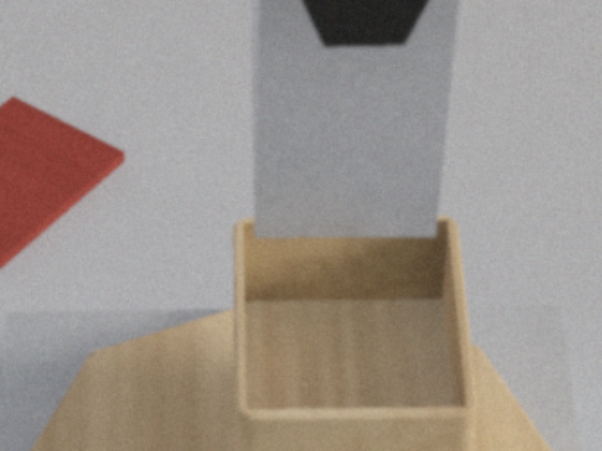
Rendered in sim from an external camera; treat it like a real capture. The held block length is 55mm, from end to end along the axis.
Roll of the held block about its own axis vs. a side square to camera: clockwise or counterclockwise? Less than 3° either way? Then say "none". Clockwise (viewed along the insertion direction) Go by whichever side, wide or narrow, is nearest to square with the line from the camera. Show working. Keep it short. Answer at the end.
Across its bottom, its midline runs from (259, 150) to (421, 150)
Square to the camera, that would run from (259, 145) to (421, 155)
So it's rolled about 5° counterclockwise
Answer: counterclockwise
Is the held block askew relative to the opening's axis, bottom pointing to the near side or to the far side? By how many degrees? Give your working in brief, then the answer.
Bottom at (340, 150)
10 mm back along its center line: (343, 97)
If it were straight, that would be at (342, 88)
The difference has a component of 8.2 px to the near side
At about 5.38 px/mm, that's 8.2 / 5.38 = 1.5 mm
Its rear end leans asin(1.5 / 10) = 9° that way, so its bottom points to the far side
Answer: 9° to the far side
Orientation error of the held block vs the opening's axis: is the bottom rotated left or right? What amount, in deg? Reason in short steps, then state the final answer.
Bottom at (340, 150)
10 mm back along its center line: (343, 97)
If it were straight, that would be at (342, 88)
The difference has a component of 1.7 px right
At about 8.3 px/mm, that's 1.7 / 8.3 = 0.2 mm
Its rear end leans asin(0.2 / 10) = 1° that way, so its bottom points left
Answer: 1° left
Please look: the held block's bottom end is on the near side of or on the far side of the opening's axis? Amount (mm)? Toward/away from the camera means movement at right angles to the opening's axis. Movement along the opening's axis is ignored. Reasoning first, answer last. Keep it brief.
Bottom at (340, 150), opening at (350, 311)
Gap along the axis ≈ 27.1 mm
Pushed straight in, it lands at (336, 307)
Its miss has a component of 3.9 px to the far side
Scale that way ≈ 5.49 px/mm
Offset = 3.9 / 5.49 = 0.7 mm
Answer: 0.7 mm to the far side
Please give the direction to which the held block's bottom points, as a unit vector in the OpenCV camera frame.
[-0.01, 0.66, 0.75]
